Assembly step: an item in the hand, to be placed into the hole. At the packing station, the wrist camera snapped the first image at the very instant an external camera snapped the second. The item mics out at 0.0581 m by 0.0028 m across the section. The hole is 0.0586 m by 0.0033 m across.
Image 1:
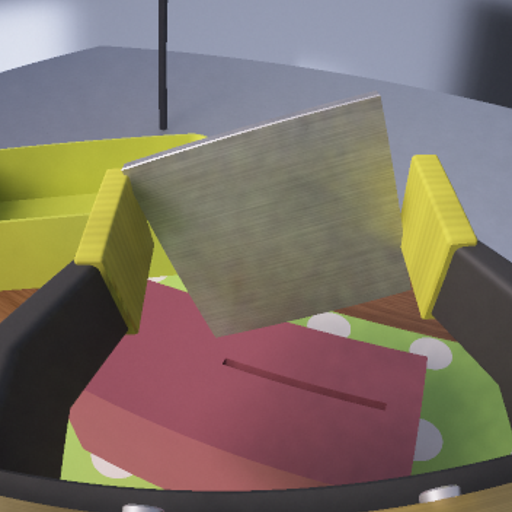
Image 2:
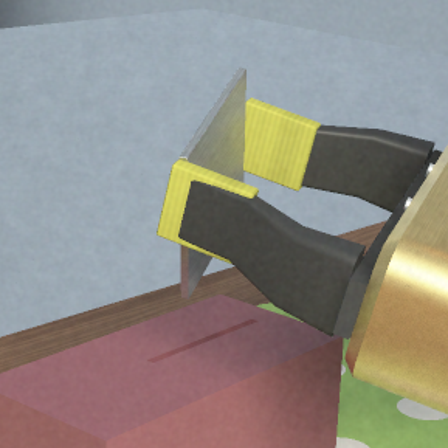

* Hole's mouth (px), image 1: [302, 385]
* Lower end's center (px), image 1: [311, 312]
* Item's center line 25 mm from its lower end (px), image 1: [287, 249]
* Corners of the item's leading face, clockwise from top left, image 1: [216, 330], [408, 283], [411, 290], [215, 338]
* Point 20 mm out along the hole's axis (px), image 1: [308, 345]
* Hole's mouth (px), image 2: [204, 339]
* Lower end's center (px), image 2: [213, 249]
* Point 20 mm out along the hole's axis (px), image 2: [206, 289]
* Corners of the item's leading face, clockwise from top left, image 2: [236, 203], [243, 205], [188, 299], [181, 297]
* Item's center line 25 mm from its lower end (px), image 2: [213, 193]
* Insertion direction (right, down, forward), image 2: [-0.05, 0.93, 0.36]
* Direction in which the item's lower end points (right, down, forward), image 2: [-0.05, 0.74, 0.67]
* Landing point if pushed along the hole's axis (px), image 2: [210, 341]
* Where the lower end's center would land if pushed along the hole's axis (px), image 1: [300, 391]

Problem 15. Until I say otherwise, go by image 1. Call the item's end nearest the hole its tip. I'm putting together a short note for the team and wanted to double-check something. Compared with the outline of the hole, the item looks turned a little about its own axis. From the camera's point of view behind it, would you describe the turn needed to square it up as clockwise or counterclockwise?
Clockwise

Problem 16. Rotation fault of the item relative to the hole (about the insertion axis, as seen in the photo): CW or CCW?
CCW

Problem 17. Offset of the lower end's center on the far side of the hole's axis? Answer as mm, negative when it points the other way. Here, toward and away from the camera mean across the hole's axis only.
-2.6

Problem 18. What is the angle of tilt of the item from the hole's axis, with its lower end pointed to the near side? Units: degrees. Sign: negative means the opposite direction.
-10

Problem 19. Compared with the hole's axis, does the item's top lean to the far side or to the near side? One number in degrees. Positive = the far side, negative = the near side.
-10

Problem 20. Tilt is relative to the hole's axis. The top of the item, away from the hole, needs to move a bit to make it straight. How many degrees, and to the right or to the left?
18° to the right

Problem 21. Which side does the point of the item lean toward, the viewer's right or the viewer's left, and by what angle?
The viewer's right, 18°
